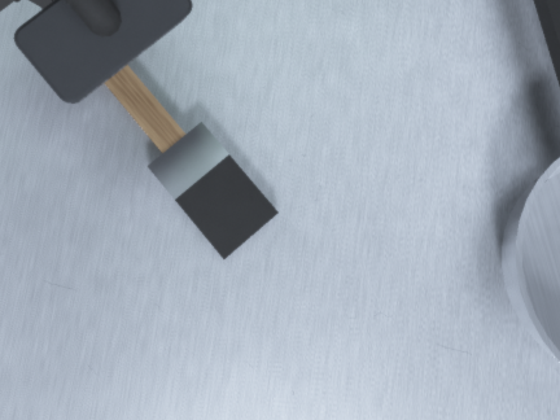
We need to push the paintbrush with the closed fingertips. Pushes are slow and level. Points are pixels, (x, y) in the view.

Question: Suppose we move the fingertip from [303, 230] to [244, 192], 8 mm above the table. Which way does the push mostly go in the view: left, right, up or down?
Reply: left

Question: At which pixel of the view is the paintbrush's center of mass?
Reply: [178, 149]

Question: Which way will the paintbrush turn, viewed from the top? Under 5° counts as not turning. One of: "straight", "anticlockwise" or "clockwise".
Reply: straight
